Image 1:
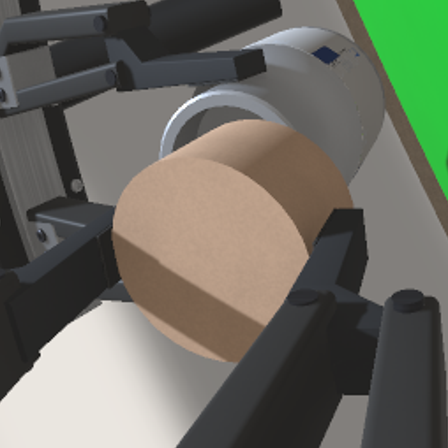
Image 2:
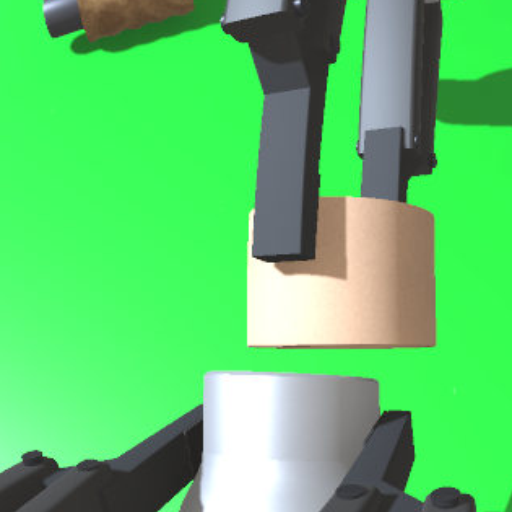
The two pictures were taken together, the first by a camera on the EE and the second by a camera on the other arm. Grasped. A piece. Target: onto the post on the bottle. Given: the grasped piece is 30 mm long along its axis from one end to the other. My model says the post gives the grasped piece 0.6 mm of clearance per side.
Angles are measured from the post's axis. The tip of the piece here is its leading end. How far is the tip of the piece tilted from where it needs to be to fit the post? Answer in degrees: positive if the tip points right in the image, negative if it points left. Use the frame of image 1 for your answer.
+5°
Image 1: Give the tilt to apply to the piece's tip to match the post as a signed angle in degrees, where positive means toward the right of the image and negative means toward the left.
-5°
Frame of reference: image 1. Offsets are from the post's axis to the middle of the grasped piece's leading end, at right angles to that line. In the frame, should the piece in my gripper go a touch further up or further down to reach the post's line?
up
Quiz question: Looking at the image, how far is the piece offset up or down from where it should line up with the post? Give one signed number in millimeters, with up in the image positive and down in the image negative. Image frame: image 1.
-7.0 mm
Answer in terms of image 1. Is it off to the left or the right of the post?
right
